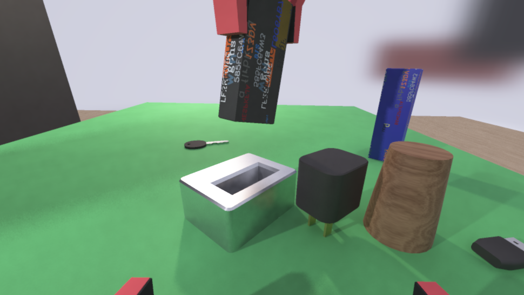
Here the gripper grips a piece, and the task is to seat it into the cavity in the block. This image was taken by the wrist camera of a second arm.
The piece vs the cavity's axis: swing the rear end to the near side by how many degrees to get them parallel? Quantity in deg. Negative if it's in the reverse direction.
9

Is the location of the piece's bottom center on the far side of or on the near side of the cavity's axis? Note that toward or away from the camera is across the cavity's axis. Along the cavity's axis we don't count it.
Far side

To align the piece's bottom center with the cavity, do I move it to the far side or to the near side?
Near side

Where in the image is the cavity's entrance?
[247, 176]

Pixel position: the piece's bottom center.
[247, 121]

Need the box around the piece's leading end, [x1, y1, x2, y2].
[219, 118, 272, 124]

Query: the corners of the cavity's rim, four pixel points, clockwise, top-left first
[214, 182], [258, 163], [276, 170], [232, 192]

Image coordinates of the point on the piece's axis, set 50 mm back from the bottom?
[258, 44]

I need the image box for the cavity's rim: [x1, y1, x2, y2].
[214, 163, 276, 192]

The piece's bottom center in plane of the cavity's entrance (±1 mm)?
No

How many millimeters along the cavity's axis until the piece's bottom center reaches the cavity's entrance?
32 mm

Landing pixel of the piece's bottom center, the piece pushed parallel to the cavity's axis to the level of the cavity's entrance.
[248, 162]

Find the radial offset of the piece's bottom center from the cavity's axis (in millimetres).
22 mm
